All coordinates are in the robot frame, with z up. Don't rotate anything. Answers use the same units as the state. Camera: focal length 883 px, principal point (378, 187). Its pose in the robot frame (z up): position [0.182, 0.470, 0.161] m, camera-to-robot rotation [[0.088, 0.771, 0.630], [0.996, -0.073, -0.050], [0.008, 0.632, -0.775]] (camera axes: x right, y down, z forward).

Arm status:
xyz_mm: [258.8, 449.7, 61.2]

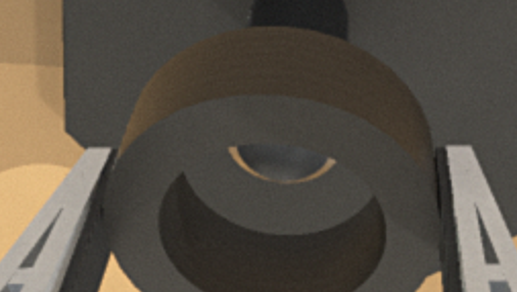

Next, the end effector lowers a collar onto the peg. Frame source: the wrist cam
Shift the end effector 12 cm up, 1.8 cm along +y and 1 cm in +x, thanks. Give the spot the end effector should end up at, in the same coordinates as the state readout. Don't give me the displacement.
[268.8, 467.7, 181.2]
